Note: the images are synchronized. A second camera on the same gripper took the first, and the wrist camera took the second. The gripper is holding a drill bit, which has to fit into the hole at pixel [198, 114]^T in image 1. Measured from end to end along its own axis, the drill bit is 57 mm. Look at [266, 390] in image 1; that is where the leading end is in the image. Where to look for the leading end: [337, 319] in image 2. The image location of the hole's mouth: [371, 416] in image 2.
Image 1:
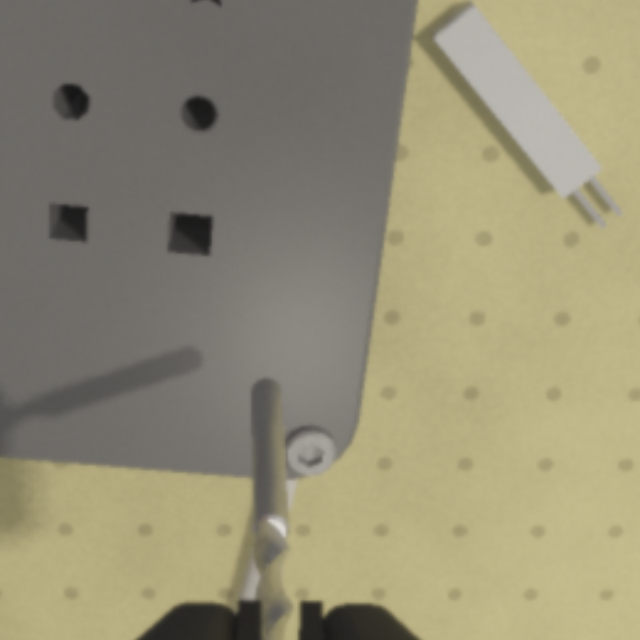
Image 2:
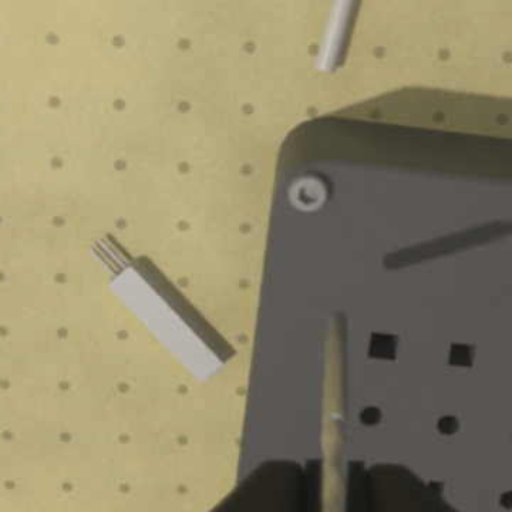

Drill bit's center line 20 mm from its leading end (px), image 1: [269, 495]
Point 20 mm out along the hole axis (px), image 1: [182, 175]
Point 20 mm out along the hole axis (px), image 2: [379, 497]
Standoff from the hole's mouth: 13 mm
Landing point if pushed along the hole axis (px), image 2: [335, 278]
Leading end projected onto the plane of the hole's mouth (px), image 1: [268, 333]
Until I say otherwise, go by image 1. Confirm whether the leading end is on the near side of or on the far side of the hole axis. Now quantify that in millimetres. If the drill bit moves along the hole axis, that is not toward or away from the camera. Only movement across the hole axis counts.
Far side, 25 mm
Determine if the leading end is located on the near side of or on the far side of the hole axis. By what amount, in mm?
Far side, 25 mm
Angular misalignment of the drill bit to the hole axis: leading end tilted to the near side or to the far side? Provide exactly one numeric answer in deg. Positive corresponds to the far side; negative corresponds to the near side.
1
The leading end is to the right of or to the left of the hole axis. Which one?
Right
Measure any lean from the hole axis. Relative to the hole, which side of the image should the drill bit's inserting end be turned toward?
Right
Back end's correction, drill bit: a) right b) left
b
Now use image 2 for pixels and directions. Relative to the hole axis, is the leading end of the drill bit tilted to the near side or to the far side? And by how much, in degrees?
0°
